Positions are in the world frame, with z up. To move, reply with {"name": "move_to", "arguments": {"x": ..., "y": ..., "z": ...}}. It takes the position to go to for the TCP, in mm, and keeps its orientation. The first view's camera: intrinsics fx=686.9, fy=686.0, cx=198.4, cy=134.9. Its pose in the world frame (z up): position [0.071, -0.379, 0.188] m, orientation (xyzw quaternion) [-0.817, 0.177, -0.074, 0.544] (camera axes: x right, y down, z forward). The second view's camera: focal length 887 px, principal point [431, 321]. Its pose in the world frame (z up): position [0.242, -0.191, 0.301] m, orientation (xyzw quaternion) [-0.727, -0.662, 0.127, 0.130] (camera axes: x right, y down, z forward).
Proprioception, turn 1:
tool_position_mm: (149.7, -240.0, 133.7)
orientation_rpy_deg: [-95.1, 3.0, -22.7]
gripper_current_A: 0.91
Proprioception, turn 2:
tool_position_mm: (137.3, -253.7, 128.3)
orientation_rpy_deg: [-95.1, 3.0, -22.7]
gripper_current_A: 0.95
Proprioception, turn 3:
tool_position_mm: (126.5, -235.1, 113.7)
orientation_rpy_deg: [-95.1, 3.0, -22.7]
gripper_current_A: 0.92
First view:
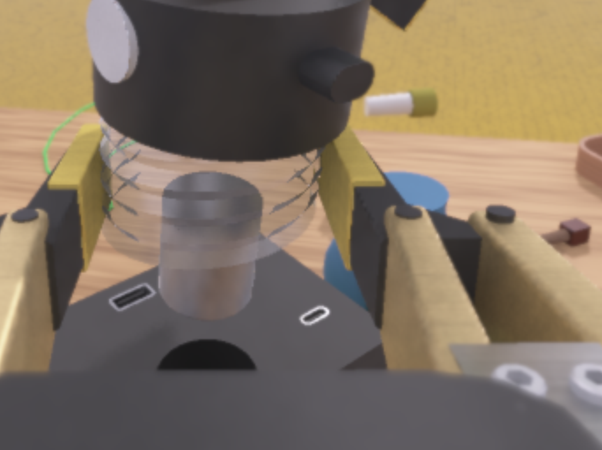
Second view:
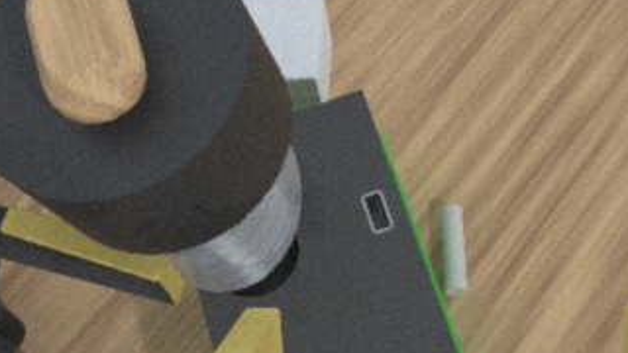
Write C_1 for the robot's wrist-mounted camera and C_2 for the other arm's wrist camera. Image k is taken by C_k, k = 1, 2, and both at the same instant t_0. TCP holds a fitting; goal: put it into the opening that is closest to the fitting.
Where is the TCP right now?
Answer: (126.5, -235.1, 113.7)
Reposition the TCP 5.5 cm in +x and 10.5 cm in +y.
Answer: {"name": "move_to", "arguments": {"x": 181.5, "y": -130.1, "z": 113.7}}
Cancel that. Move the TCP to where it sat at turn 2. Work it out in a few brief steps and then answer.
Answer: Now at (126.5, -235.1, 113.7)
Move by (10.8, -18.6, 14.6)
x: 126.5 + 10.8 = 137.3
y: -235.1 - 18.6 = -253.7
z: 113.7 + 14.6 = 128.3
Answer: {"name": "move_to", "arguments": {"x": 137.3, "y": -253.7, "z": 128.3}}
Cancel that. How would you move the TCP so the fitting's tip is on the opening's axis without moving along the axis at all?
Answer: {"name": "move_to", "arguments": {"x": 124.1, "y": -240.9, "z": 113.2}}
